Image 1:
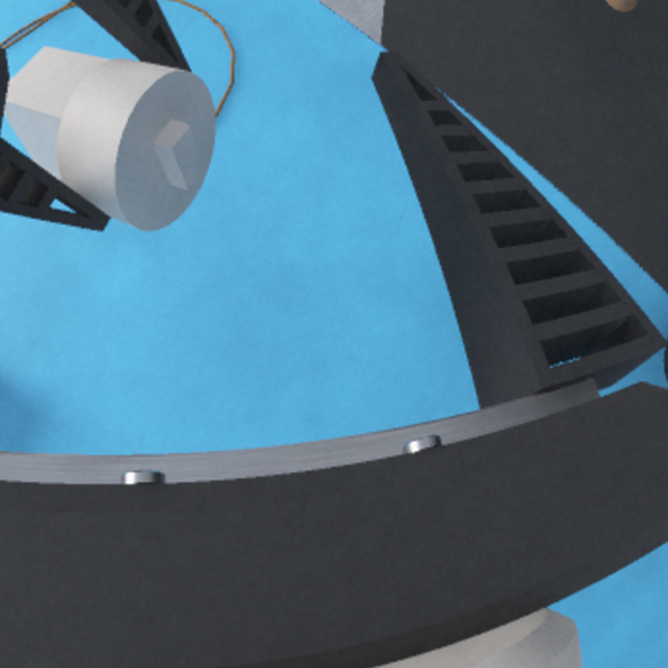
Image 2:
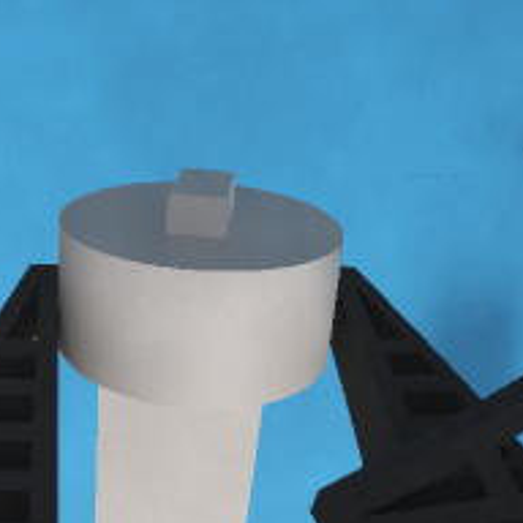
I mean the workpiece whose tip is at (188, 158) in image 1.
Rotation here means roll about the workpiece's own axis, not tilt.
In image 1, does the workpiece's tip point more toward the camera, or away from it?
Toward

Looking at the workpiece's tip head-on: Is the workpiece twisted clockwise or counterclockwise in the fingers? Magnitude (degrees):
14° clockwise
